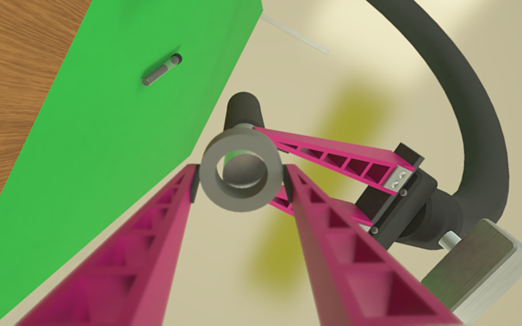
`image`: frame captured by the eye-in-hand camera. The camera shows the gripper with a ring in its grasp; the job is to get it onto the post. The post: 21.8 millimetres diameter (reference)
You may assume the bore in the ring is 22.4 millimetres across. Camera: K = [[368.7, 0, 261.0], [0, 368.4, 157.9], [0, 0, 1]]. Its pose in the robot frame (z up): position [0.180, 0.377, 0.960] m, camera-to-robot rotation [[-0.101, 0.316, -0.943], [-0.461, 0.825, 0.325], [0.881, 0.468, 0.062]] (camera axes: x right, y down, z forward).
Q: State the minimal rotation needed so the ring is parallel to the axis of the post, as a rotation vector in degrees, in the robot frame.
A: [0, 0, 0]
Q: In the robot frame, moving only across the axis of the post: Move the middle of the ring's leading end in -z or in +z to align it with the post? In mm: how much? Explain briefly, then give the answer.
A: Move right ≈ 1.8 mm, along [-0.15, -0.46, 0.88]
Move away from the camera ≈ 6.8 mm, along [-0.02, 0.89, 0.46]
z: 1.8 × 0.88 + 6.8 × 0.46 = 4.7 mm
Answer: 4.7 mm +z
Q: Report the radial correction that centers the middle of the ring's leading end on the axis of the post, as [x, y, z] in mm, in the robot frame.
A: [-0.4, 5.2, 4.7]
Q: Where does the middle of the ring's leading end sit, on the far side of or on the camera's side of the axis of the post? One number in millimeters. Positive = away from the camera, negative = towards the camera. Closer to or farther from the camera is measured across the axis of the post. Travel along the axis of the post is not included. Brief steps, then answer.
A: Leading end at (241, 165), post at (245, 175)
Gap along the axis ≈ 4.1 mm
Pushed straight on, it lands at (241, 162)
Its miss has a component of 13.6 px towards the camera
Scale that way ≈ 2.0 px/mm
Offset = 13.6 / 2.0 = 6.8 mm
Answer: -6.8
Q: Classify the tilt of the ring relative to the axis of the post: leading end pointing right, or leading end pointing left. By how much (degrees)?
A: 0°
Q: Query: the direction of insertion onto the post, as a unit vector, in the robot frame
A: [-0.99, 0.05, -0.15]
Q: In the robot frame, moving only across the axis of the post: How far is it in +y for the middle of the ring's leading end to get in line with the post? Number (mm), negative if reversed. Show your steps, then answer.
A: Move right ≈ 1.8 mm, along [-0.15, -0.46, 0.88]
Move away from the camera ≈ 6.8 mm, along [-0.02, 0.89, 0.46]
y: 1.8 × -0.46 + 6.8 × 0.89 = 5.2 mm
Answer: 5.2
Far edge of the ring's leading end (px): (242, 200)
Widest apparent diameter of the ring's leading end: 79 px
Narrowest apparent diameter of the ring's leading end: 73 px
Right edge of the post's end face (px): (268, 175)
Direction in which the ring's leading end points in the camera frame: [-0.05, -0.34, 0.94]
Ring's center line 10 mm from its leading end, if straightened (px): (241, 173)
